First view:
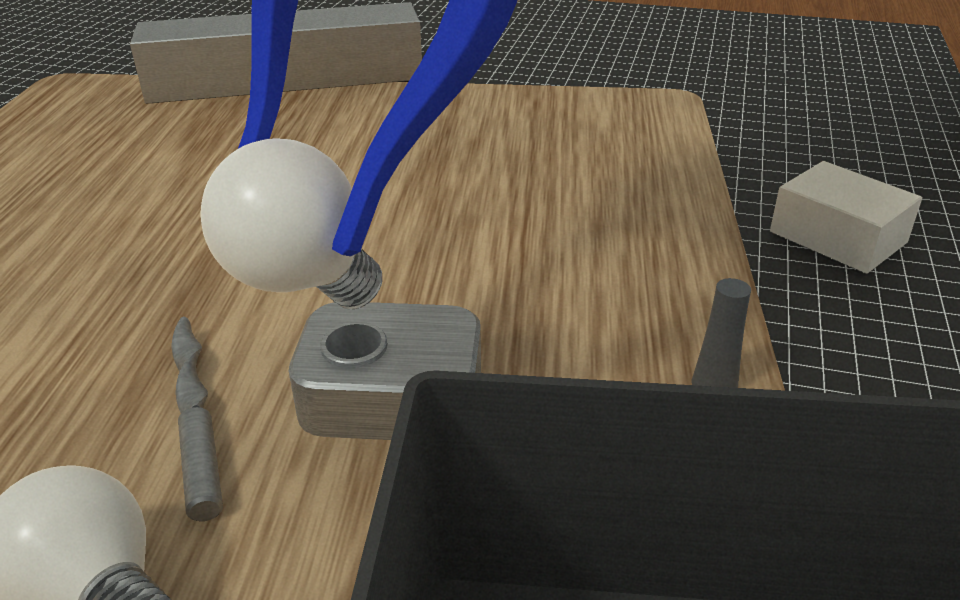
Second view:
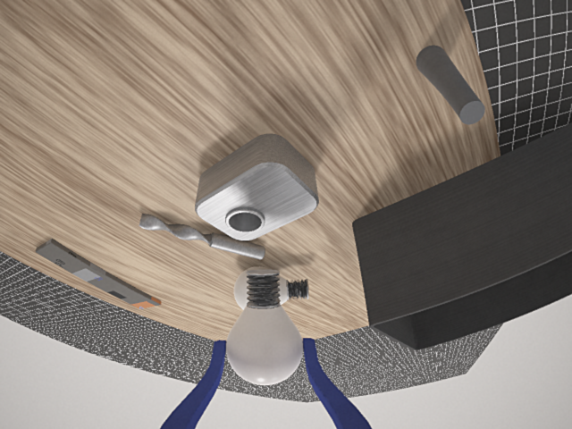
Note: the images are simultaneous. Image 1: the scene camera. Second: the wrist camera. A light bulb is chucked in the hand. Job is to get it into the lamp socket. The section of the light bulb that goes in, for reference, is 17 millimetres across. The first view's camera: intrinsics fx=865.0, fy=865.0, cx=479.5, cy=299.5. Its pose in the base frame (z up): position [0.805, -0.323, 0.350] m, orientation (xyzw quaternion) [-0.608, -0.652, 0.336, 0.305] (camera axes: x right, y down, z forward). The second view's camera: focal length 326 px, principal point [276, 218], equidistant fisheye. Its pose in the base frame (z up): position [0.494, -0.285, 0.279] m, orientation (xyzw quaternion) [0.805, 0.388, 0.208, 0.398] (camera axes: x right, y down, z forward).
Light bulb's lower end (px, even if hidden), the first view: [358, 284]
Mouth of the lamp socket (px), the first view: [353, 341]
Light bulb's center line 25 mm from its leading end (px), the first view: [311, 243]
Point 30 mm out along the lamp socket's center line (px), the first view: [343, 262]
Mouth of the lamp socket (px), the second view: [245, 222]
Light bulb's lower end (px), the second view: [263, 271]
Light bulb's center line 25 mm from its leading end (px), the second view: [263, 320]
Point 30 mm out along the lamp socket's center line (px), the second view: [243, 273]
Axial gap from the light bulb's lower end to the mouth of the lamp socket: 28 mm
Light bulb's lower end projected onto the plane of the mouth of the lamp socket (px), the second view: [262, 225]
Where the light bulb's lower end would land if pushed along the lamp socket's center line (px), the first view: [366, 357]

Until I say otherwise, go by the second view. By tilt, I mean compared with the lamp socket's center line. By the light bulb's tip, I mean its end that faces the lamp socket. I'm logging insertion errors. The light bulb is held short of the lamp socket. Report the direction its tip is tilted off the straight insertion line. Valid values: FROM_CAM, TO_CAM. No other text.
TO_CAM

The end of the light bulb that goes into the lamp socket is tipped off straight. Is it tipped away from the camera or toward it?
toward

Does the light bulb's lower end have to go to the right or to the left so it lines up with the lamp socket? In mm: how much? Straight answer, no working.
9 mm left

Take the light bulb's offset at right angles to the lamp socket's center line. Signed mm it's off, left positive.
-9 mm

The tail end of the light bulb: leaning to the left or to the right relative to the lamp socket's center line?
Right

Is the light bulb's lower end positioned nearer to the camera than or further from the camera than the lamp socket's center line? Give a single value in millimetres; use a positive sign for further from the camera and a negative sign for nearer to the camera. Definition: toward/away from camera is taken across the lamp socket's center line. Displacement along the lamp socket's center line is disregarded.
2

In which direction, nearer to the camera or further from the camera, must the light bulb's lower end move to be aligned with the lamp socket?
Nearer
